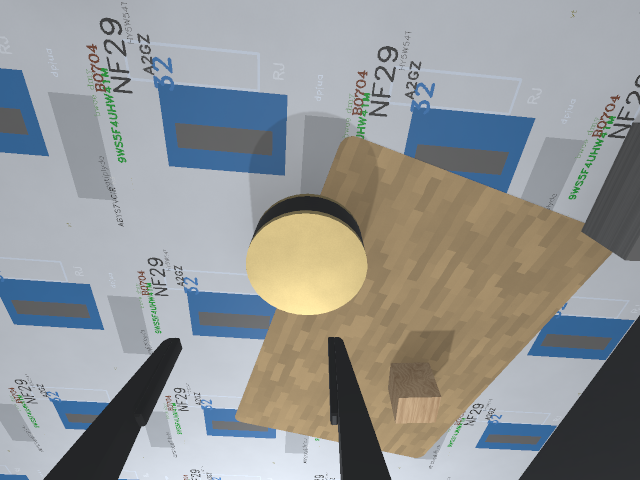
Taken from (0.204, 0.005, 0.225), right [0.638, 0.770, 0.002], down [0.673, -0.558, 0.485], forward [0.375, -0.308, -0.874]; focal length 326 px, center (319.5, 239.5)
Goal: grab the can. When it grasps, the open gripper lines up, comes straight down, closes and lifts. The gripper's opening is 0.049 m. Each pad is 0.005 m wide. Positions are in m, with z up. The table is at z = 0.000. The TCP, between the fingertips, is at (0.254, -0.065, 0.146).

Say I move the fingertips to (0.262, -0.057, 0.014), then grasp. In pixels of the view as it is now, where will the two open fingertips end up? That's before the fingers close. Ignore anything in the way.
(268, 199) and (339, 198)

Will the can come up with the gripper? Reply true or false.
false

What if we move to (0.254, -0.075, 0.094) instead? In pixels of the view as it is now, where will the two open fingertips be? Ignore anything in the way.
(207, 270) and (308, 269)

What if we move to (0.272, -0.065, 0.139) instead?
(227, 355) and (358, 354)

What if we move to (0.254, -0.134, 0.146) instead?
(71, 422) and (193, 421)

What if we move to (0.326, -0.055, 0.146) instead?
(336, 429) and (456, 428)

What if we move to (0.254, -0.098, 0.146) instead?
(124, 383) and (258, 383)

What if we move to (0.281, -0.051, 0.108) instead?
(279, 297) and (386, 297)
